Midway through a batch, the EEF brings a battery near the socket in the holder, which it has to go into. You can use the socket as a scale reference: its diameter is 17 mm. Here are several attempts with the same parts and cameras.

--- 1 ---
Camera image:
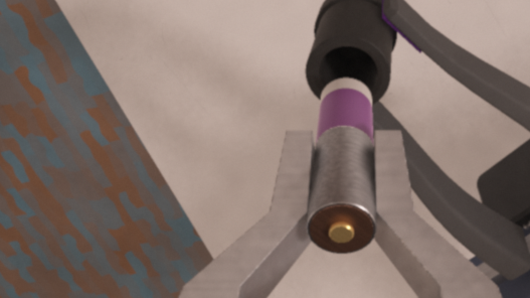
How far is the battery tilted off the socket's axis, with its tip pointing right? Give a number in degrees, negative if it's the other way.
-4.2
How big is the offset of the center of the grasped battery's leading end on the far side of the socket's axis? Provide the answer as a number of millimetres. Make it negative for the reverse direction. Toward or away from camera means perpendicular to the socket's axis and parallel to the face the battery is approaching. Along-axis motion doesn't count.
+4
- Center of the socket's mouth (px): (347, 75)
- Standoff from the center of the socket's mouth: 6 mm

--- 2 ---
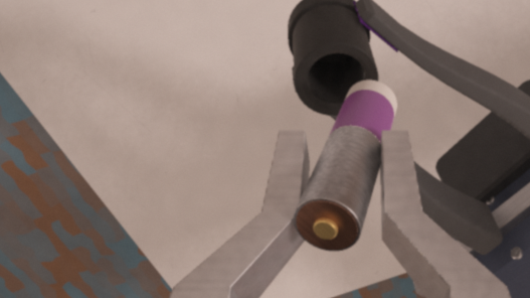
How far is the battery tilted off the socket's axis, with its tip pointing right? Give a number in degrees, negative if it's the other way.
+18.2
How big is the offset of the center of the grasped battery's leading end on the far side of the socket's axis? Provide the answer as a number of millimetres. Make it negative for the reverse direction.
+3
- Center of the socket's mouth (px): (336, 81)
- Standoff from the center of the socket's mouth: 10 mm
